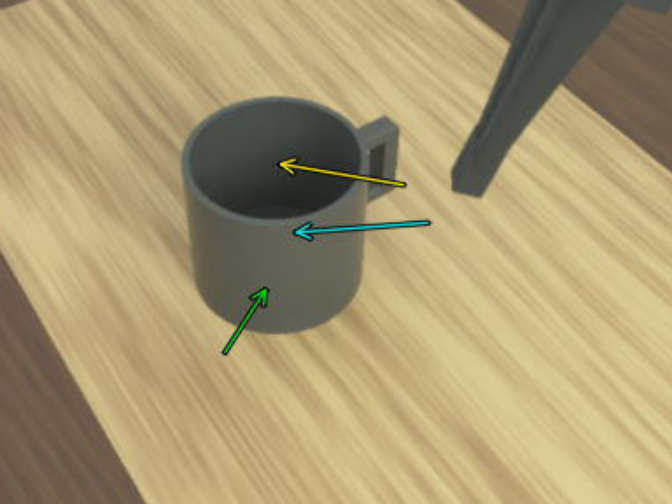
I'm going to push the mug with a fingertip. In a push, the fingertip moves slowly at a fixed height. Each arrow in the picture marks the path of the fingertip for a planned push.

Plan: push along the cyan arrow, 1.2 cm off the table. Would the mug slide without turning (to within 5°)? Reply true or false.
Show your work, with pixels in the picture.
The push goes from (428, 222) to (296, 232).
In the picture, it goes mostly left.
The center of mass is at (286, 220). Projected to the push's height, it's at (286, 246).
The push's line passes above the center of mass.
Pushing left, above the center of mass, turns it counterclockwise.
Answer: false
